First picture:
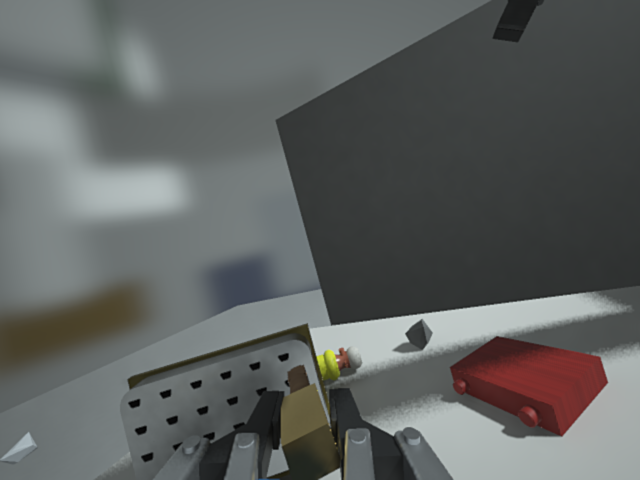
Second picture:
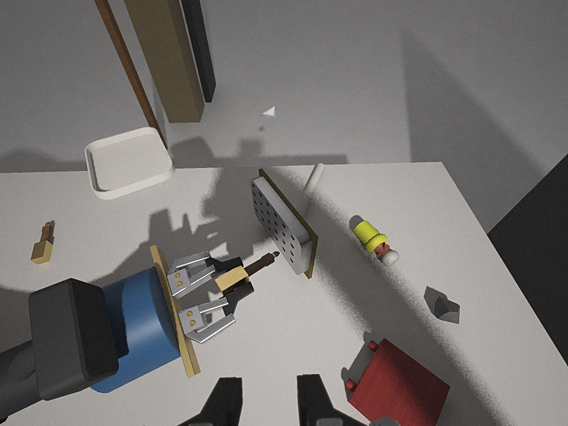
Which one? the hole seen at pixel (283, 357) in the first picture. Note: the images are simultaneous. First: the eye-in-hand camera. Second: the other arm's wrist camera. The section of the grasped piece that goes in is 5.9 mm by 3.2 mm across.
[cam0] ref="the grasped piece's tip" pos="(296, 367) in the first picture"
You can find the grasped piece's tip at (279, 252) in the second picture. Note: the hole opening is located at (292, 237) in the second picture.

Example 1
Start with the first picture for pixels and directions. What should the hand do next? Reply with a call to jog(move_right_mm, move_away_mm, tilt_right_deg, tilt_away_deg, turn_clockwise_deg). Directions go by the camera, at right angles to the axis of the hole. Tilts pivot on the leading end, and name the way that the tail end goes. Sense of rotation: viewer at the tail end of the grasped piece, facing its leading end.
jog(-7.7, 3.6, -4, 4, 4)
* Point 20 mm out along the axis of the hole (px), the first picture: (281, 372)
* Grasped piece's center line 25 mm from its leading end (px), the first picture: (300, 388)
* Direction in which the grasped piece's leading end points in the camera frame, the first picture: [-0.16, 0.13, 0.98]
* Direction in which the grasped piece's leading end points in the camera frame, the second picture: [0.80, -0.43, 0.41]
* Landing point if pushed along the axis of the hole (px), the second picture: (297, 243)
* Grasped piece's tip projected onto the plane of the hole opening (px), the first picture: (296, 352)
